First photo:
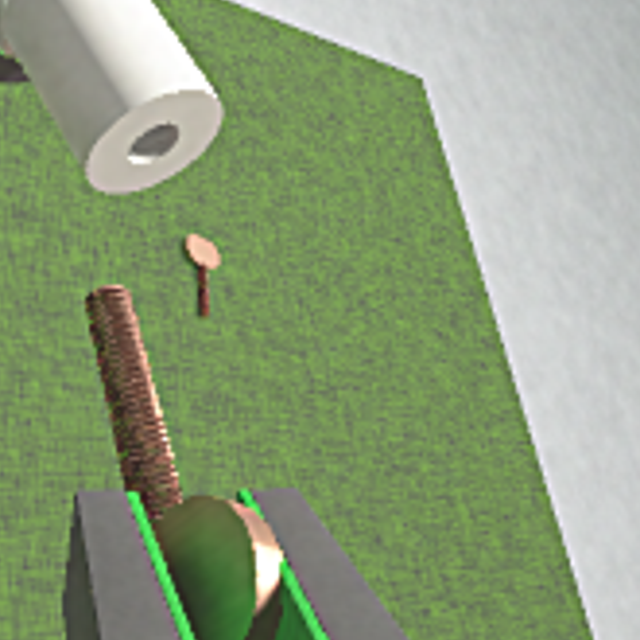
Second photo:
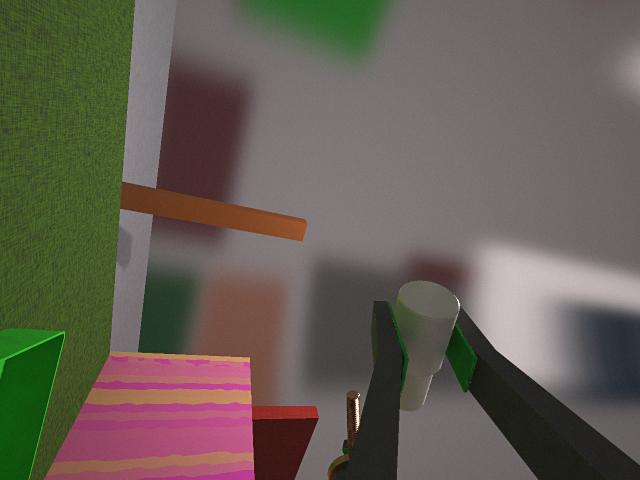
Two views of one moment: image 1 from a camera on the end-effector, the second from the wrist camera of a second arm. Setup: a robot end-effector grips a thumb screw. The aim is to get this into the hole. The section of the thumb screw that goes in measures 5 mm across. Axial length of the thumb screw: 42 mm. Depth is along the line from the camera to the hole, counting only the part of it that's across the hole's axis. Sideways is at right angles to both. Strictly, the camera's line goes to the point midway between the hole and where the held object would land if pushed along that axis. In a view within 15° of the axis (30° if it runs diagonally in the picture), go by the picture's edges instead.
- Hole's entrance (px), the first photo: (154, 143)
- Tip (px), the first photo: (107, 299)
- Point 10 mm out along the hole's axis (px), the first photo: (205, 224)
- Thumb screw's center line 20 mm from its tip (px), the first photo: (145, 460)
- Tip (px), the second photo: (352, 394)
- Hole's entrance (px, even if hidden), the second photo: (404, 392)
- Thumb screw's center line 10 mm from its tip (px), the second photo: (353, 417)
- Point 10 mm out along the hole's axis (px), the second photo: (400, 408)
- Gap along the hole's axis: 4.7 mm
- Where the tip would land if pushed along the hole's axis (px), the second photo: (353, 386)
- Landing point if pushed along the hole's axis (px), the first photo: (88, 264)

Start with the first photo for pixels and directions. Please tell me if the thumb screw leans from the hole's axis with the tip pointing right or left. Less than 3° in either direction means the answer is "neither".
Right

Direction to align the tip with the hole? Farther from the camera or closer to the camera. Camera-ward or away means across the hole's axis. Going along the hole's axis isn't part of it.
Closer

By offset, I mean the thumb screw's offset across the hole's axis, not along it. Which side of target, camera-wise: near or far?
Far.

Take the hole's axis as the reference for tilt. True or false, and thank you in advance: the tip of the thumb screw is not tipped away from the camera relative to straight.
False

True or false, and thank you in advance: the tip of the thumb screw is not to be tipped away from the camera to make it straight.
True
